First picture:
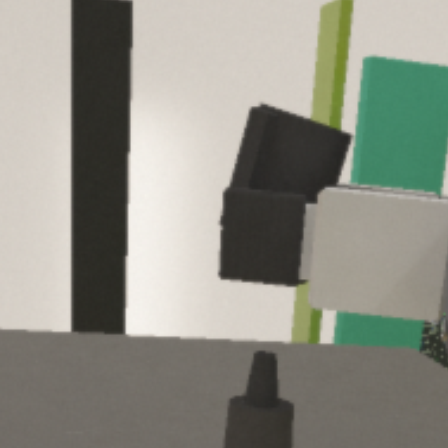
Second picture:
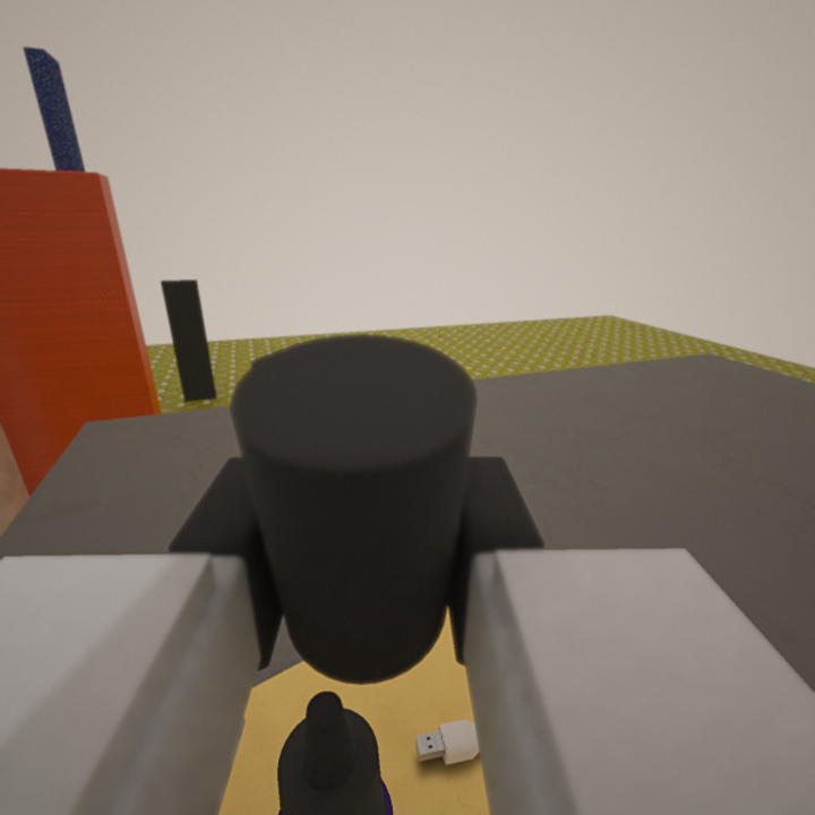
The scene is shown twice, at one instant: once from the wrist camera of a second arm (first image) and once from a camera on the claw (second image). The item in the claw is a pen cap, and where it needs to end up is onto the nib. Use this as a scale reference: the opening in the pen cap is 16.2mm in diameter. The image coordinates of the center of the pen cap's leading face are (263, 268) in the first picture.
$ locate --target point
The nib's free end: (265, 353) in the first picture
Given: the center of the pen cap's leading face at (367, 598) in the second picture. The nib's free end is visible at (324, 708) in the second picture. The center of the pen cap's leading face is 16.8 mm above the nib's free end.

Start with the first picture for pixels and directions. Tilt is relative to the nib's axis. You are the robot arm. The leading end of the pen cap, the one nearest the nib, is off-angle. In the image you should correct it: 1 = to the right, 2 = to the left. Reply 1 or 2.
1

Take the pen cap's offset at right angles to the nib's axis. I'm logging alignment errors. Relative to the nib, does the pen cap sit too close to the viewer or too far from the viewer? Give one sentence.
It sits too far from the viewer.

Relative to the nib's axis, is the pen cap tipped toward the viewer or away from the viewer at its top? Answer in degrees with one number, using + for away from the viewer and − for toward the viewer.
-1
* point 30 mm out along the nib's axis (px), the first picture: (277, 206)
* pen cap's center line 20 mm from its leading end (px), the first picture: (291, 173)
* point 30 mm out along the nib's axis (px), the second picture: (307, 523)
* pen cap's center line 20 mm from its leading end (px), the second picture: (361, 481)
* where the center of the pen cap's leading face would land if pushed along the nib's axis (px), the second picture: (369, 689)
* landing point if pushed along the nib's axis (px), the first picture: (257, 347)

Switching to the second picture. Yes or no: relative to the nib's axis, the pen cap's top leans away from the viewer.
no

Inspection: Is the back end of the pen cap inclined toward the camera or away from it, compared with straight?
The back end is inclined 12° toward the camera.

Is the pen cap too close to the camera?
No.

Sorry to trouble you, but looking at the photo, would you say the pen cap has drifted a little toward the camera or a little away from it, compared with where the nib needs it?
away

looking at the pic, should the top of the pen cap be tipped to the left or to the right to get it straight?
right

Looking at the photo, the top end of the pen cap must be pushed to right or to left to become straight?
right

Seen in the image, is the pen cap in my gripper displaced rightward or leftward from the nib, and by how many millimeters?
Rightward, 6 mm
